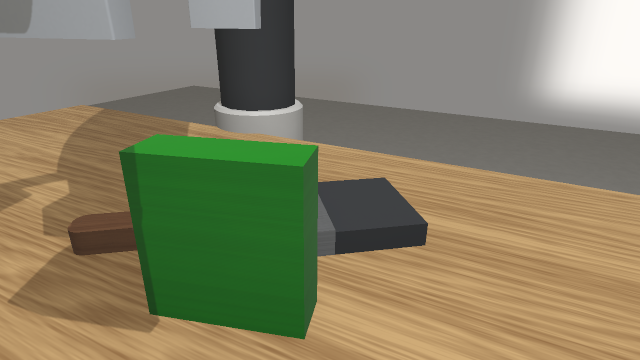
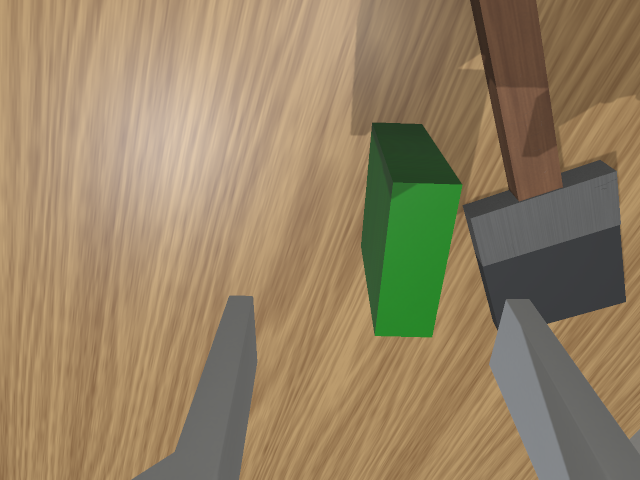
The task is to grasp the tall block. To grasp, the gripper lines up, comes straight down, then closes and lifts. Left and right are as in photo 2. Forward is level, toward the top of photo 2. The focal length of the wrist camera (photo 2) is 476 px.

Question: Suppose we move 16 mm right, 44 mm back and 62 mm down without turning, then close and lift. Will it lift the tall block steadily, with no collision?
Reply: No

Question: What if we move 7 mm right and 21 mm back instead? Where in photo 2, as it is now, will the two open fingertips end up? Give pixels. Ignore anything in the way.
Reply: (284, 390) and (506, 392)

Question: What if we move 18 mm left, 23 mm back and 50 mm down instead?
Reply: (226, 288) and (393, 290)

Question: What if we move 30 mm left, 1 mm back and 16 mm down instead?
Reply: (156, 295) and (372, 298)

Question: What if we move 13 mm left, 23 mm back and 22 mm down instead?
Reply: (226, 341) and (419, 344)

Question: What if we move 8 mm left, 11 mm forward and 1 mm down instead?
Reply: (218, 294) and (470, 297)

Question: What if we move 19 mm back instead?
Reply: (260, 385) and (484, 387)
